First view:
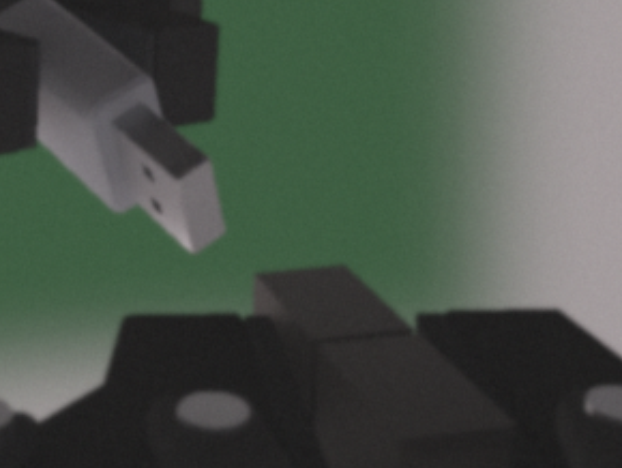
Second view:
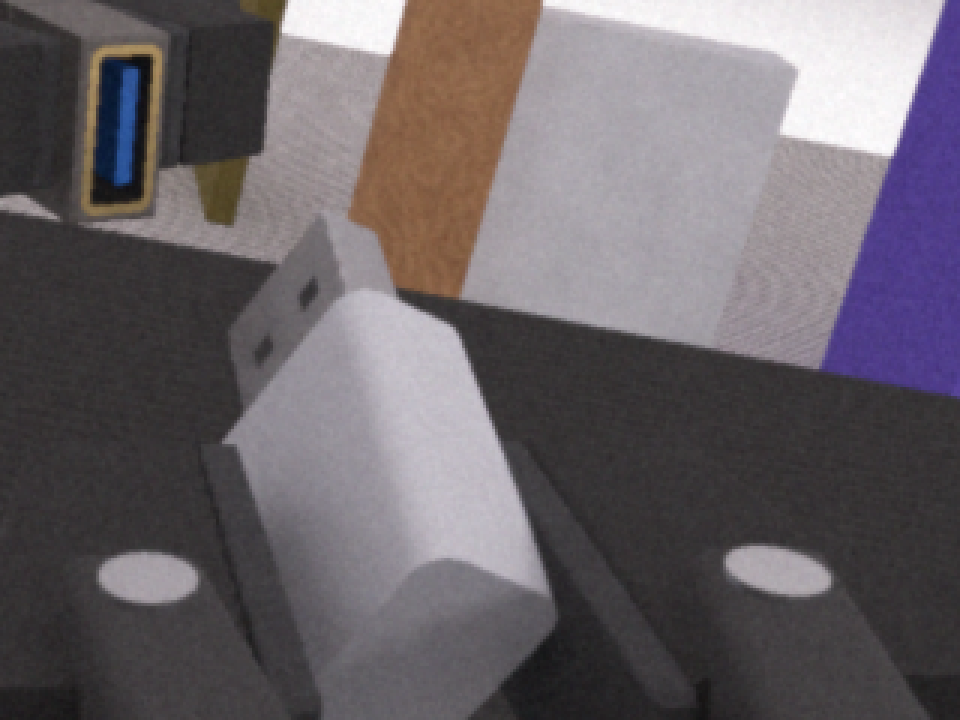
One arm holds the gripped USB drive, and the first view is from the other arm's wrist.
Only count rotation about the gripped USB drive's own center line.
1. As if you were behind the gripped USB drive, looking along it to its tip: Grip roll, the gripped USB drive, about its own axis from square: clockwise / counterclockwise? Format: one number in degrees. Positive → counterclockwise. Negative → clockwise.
-29
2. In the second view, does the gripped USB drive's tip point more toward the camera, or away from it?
Away
